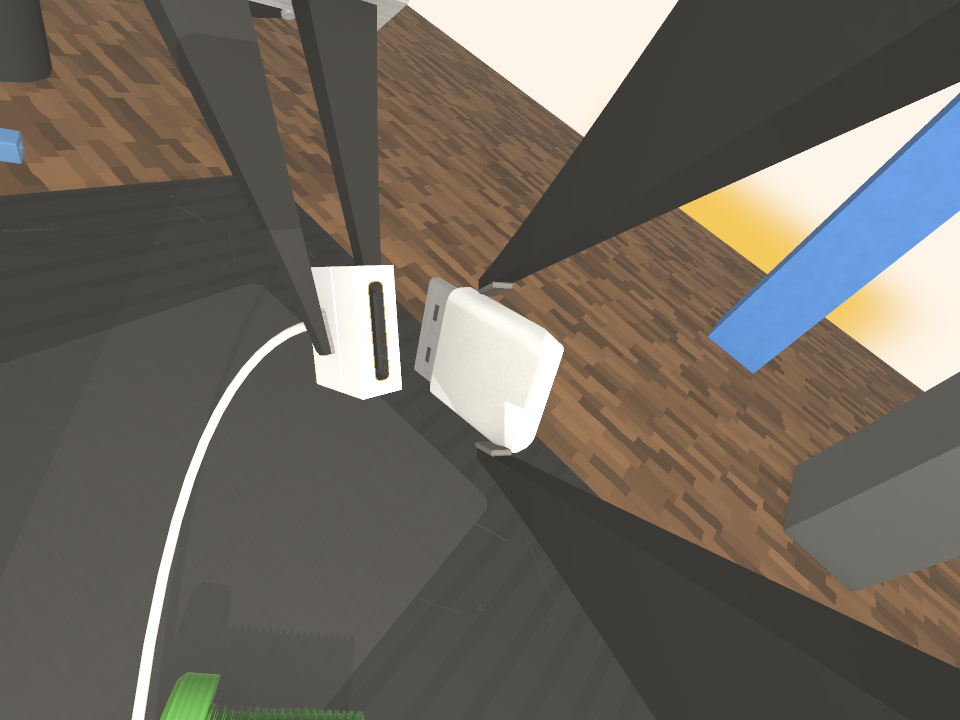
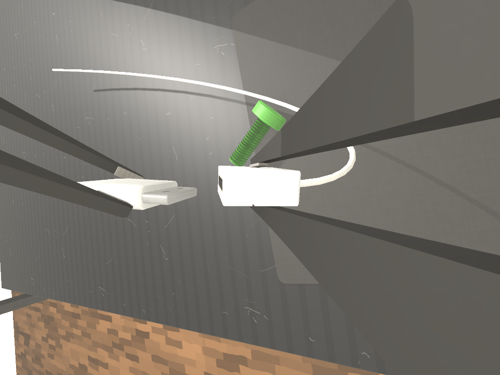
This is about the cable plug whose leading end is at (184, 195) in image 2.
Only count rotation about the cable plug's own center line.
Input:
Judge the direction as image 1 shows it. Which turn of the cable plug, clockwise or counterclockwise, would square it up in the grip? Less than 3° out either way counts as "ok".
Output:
clockwise

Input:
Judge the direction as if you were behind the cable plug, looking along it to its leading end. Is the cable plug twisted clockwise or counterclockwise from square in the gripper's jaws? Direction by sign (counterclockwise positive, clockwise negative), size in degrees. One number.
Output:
12.8

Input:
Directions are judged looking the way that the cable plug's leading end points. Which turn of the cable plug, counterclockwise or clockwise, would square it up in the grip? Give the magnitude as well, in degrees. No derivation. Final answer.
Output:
12.8° clockwise
